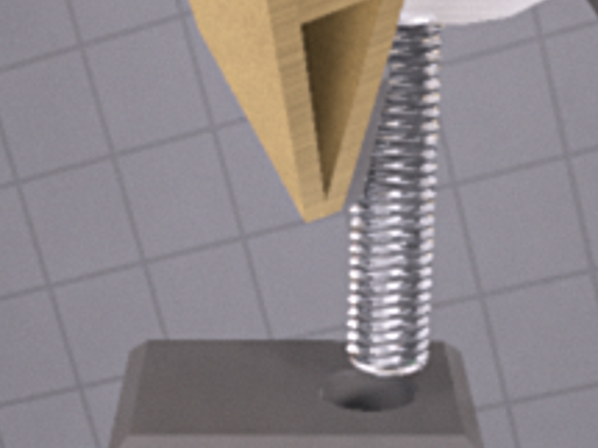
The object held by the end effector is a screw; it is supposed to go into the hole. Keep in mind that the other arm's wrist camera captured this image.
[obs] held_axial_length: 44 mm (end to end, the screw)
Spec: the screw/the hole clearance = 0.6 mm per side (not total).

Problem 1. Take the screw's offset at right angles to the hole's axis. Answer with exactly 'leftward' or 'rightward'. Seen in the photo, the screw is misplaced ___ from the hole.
rightward
